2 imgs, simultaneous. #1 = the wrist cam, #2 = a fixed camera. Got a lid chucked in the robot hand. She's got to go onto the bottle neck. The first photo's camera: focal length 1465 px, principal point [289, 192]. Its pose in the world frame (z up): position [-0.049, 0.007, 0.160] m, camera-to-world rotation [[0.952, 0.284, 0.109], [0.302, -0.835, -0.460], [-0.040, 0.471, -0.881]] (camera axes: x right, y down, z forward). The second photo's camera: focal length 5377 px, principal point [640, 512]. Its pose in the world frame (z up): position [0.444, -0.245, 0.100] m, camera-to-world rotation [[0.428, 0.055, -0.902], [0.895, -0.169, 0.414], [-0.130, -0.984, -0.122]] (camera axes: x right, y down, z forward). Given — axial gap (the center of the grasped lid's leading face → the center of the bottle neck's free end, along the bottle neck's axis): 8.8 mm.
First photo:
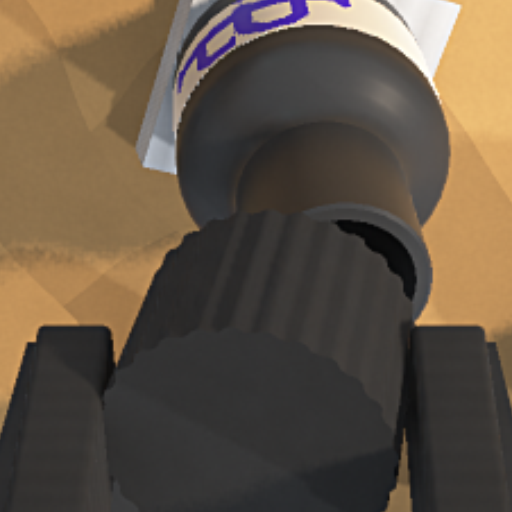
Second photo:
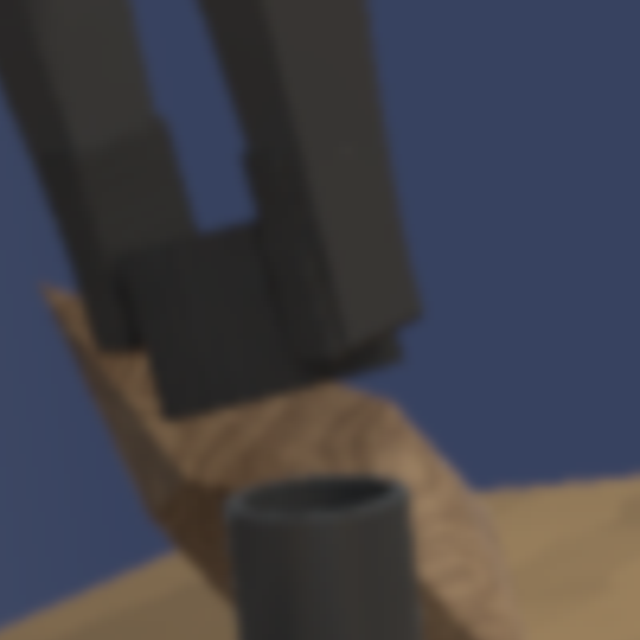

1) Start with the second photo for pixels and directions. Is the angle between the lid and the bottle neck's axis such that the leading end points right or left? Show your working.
Leading end at [284, 392]
10 mm back along its center line: [257, 290]
If it were straight, that would be at [275, 289]
The difference has a component of 17.6 px left
At about 10.58 px/mm, that's 17.6 / 10.58 = 1.7 mm
Its rear end leans asin(1.7 / 10) = 10° that way, so its leading end points right
Answer: Right
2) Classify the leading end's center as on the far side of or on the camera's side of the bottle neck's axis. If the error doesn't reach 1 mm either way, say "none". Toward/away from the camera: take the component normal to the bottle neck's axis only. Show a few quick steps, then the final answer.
The second photo: leading end at [284, 392], bottle neck at [317, 494]
The first photo: leading end at [281, 325], bottle neck at [339, 286]
Let g be the gap along the axis, d the offset away from the second photo's camera, and s the offset to the right in the second photo
s ≈ -2.2 mm
In the second photo it looks 10.0 mm out along the axis: 0.97 g + 0.23 d = 10.0
In the first photo it looks 2.3 mm out along the axis: 0.57 g - 0.63 d - 0.53 s = 2.3
Solving: g = 8.8 mm, d = 6.2 mm
Answer: Far side
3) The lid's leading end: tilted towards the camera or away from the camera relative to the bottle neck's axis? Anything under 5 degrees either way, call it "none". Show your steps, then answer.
If it were straight, the lid would be seen about 78° from end-on
It's seen about 88° from end-on
Its rear end leans 88 - 78 = 10° away from the camera, so its leading end points towards the camera
Answer: Towards
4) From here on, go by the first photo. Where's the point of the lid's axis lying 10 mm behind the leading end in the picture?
[261, 398]
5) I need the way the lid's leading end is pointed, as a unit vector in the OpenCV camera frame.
[0.16, -0.51, 0.84]
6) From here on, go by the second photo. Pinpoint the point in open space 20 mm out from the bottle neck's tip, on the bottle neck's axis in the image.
[298, 287]
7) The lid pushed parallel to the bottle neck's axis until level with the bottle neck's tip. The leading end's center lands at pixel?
[292, 481]
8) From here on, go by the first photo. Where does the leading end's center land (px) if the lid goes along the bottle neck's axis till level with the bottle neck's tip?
[273, 270]
